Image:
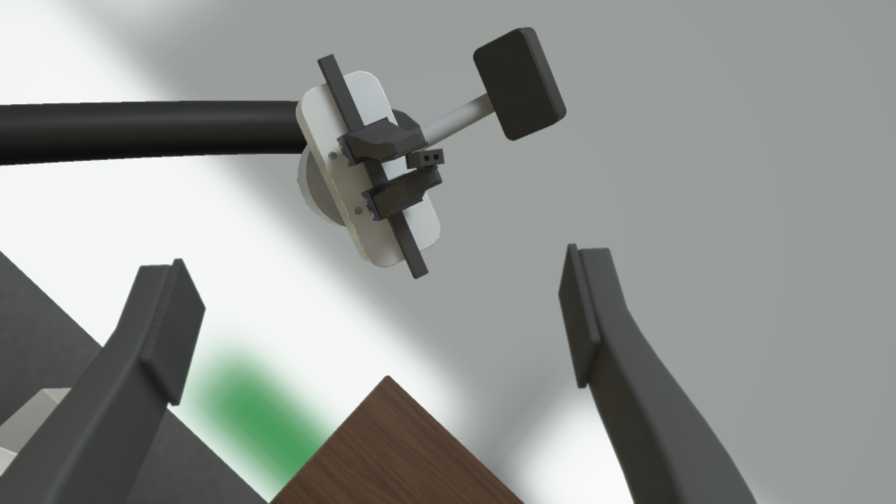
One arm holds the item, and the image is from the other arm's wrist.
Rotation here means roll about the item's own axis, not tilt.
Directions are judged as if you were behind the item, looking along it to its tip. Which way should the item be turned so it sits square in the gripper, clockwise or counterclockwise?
Clockwise
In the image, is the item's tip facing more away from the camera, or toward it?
Toward
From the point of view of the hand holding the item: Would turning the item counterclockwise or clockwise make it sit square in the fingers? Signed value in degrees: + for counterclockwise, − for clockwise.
-16
